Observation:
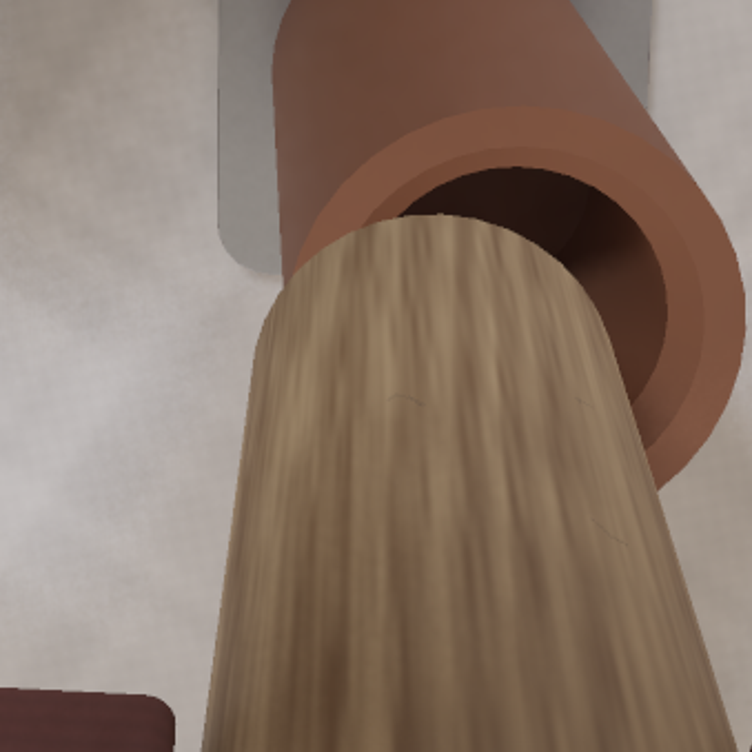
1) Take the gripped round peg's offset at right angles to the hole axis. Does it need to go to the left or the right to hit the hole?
right
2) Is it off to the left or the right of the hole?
left
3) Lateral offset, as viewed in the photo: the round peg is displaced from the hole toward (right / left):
Left
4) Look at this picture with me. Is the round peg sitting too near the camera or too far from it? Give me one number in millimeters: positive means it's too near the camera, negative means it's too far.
+5.8 mm
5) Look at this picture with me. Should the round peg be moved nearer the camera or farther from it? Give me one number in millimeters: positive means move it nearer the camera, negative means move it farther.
-5.8 mm
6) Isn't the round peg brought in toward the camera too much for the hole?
Yes
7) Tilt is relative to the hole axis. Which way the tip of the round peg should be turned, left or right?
It should be turned to the left.
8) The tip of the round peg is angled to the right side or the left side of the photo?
It is angled to the right side.
